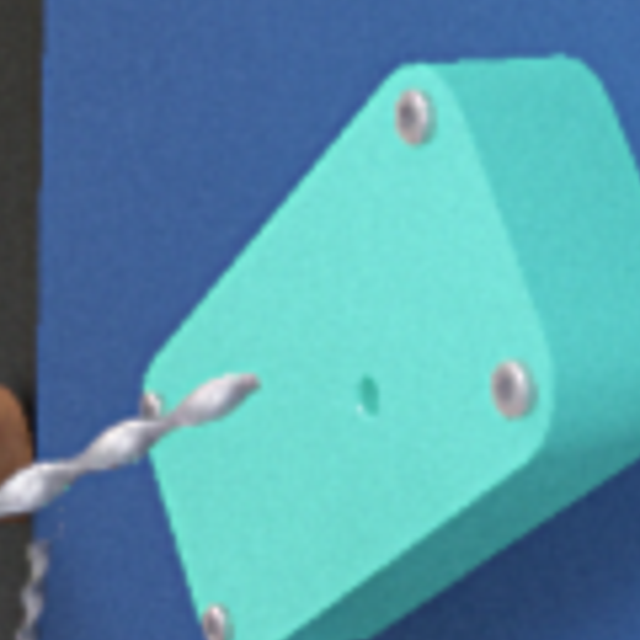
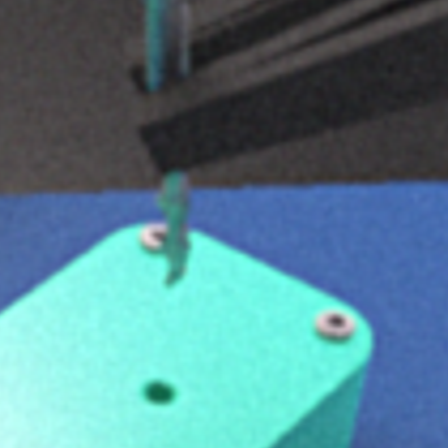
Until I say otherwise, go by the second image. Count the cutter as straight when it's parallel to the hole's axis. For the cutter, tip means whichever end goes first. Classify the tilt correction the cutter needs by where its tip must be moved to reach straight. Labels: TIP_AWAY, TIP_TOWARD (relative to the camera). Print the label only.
TIP_TOWARD
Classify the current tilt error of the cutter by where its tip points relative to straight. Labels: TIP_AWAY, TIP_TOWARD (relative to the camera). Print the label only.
TIP_AWAY
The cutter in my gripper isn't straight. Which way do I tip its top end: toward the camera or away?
Away from the camera.
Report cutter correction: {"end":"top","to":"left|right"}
{"end":"top","to":"right"}
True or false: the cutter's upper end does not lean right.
true
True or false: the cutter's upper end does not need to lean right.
false
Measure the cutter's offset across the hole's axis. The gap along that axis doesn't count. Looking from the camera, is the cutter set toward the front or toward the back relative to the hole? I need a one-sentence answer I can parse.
It is set toward the back.
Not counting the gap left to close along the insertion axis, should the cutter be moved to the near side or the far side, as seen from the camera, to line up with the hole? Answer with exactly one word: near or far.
near
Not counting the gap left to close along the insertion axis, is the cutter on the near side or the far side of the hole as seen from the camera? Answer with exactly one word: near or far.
far
